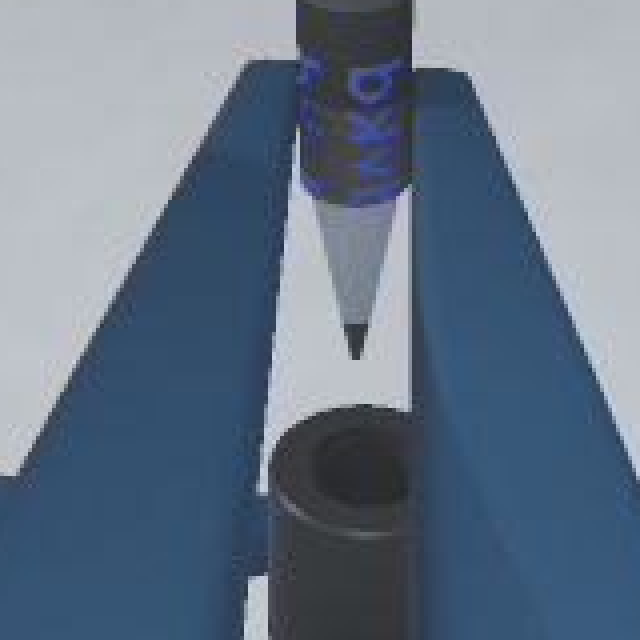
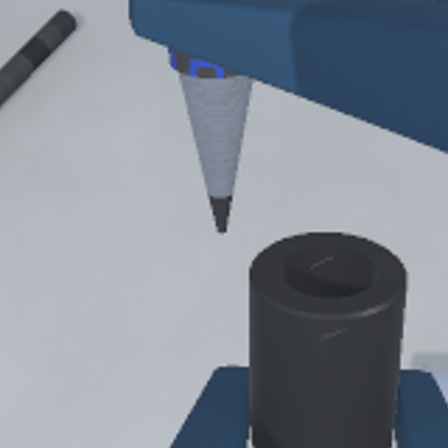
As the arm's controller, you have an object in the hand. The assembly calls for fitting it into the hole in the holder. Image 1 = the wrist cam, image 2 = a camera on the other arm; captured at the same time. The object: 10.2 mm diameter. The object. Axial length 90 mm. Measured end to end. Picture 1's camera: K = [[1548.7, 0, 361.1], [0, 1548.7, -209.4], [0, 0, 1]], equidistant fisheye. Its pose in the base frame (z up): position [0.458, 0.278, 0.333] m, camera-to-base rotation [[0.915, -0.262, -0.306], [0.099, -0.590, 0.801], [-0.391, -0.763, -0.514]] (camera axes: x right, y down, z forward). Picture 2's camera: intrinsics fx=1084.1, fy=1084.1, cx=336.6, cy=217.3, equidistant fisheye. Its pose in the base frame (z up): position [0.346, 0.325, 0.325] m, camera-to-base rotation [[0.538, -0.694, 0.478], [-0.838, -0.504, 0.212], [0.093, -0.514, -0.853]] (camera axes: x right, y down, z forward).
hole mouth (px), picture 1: x=366, y=465
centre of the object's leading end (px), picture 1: x=356, y=357
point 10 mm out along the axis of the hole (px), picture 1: x=371, y=387
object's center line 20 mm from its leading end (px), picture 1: x=355, y=194
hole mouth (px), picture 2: x=328, y=270
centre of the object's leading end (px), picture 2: x=221, y=231
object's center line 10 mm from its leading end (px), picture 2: x=219, y=156
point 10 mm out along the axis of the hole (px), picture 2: x=331, y=194
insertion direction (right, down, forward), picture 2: [-0.04, 0.86, 0.50]
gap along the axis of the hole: 2.5 mm
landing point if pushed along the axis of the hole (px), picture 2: x=222, y=249
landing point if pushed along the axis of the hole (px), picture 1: x=355, y=375
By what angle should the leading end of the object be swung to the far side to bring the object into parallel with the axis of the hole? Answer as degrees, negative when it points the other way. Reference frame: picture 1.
0
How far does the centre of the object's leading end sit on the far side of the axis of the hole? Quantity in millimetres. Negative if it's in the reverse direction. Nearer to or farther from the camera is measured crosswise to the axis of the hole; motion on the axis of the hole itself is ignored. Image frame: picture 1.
+13.1
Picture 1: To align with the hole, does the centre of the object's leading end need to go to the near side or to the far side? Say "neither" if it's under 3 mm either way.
near side
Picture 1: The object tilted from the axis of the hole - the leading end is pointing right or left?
right
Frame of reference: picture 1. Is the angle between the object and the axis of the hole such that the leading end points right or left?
right
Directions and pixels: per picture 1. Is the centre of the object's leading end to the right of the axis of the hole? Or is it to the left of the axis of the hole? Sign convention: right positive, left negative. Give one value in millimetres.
-1.6
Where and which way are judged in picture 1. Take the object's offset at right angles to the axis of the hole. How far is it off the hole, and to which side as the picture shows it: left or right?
1.6 mm to the left
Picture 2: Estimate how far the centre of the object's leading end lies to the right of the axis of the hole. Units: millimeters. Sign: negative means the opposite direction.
-12.4
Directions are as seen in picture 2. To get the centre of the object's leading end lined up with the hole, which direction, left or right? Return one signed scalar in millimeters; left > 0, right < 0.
-12.4
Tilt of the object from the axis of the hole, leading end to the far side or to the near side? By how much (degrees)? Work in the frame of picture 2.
2° to the far side
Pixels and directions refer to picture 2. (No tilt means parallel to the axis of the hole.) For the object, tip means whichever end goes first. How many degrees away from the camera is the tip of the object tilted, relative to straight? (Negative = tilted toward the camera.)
2°
